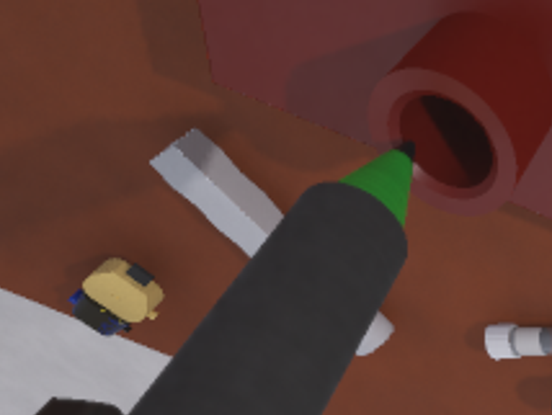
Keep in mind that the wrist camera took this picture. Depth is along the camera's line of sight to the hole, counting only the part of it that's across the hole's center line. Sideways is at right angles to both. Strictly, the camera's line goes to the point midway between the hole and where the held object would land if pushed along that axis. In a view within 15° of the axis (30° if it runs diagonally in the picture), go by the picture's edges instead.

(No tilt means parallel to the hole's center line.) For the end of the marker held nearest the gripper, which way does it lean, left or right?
right
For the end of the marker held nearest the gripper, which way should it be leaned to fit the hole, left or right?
left
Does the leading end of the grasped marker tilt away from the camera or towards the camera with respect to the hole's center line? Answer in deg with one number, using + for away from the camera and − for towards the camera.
+6.6
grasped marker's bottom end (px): [411, 144]
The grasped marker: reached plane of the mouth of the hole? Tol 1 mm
yes
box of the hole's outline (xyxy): [396, 98, 490, 192]
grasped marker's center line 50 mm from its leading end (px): [323, 278]
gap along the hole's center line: 0.03 cm
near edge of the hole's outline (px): [467, 117]
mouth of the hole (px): [443, 147]
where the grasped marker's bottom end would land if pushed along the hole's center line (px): [411, 143]
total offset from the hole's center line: 0.65 cm
